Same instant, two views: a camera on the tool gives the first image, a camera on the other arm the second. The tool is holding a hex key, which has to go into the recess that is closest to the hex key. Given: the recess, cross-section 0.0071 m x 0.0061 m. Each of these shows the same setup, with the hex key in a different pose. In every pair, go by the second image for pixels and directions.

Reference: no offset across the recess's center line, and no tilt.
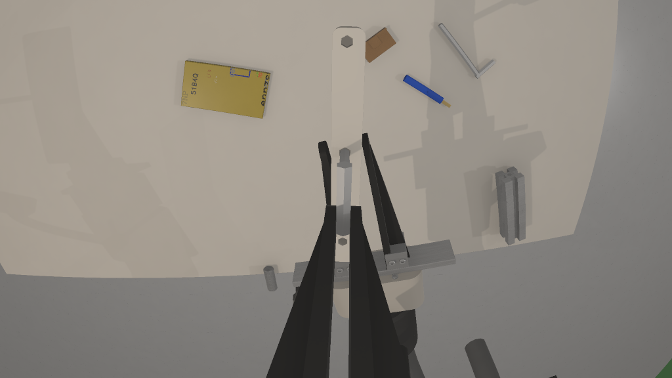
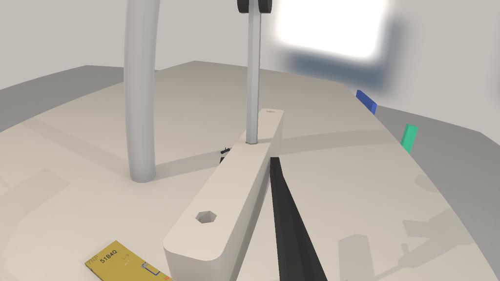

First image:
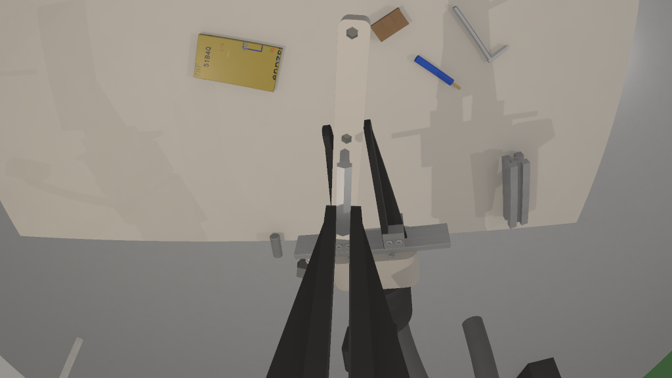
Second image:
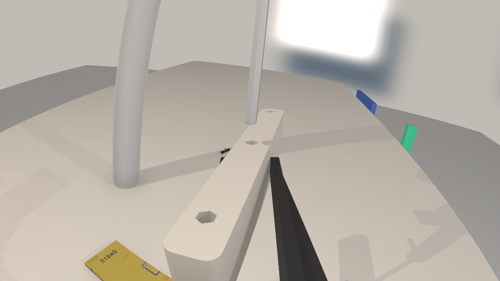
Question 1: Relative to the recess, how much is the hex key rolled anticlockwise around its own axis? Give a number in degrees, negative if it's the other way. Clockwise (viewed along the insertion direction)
+2
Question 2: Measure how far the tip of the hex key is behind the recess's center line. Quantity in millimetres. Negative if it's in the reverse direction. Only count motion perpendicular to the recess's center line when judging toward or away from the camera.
-3.7
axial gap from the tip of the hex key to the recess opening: 11.7 mm

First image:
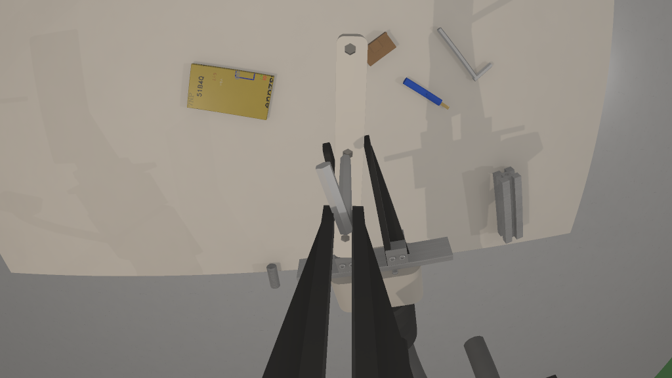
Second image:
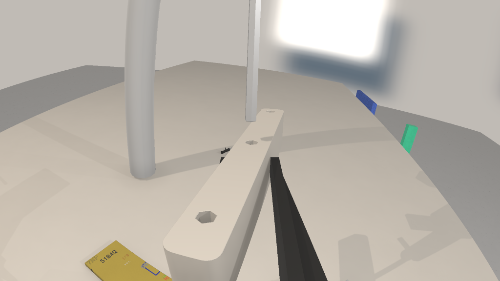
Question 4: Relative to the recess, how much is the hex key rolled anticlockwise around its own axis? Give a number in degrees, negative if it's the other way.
+19
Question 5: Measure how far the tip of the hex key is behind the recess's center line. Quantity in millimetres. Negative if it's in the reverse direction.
+1.9
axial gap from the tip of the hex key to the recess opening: 11.5 mm
